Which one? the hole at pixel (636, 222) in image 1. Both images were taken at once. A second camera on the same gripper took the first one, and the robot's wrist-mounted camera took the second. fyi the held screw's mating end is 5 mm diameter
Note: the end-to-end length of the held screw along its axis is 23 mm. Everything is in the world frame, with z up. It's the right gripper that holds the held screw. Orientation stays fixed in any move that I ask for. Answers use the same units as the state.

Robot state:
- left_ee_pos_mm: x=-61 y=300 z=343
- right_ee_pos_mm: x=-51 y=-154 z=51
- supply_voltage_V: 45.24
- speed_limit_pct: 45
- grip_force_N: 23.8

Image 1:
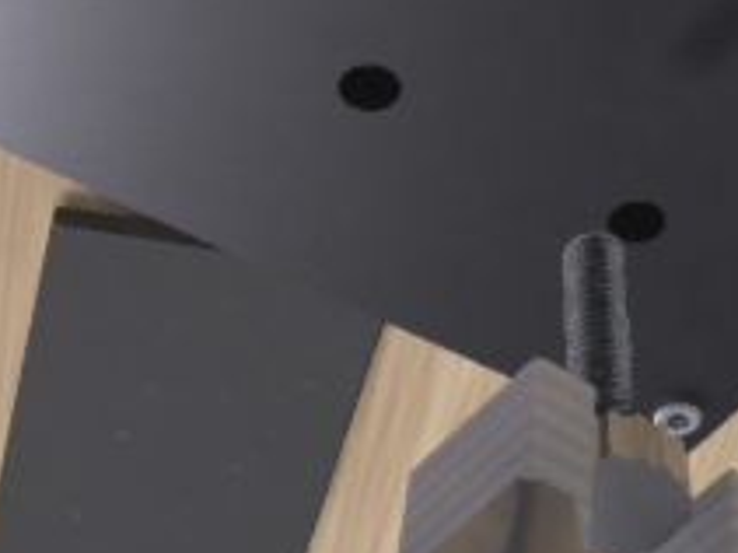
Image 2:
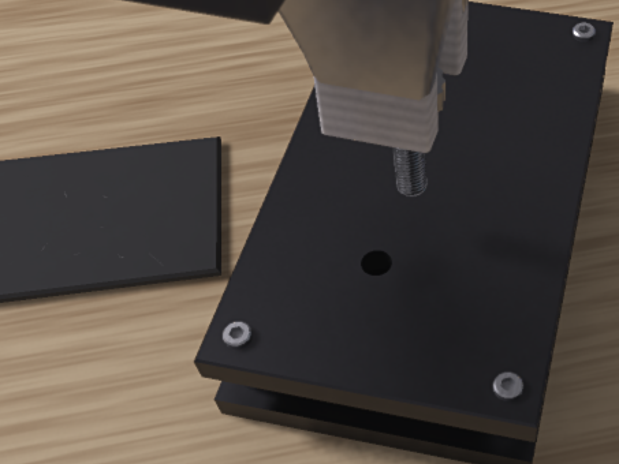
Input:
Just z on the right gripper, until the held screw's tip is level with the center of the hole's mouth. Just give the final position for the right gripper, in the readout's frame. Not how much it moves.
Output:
x=-51 y=-154 z=40

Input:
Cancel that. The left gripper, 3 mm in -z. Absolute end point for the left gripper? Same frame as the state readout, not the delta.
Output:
x=-61 y=300 z=340

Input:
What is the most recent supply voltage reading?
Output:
45.24 V
